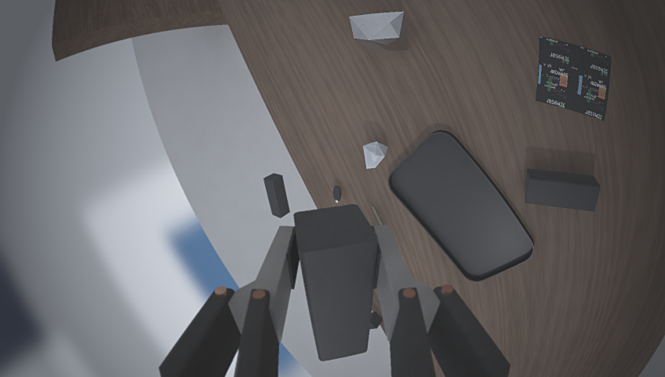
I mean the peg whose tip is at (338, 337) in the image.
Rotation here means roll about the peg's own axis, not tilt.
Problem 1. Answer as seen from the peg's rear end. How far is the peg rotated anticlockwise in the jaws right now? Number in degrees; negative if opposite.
11.6
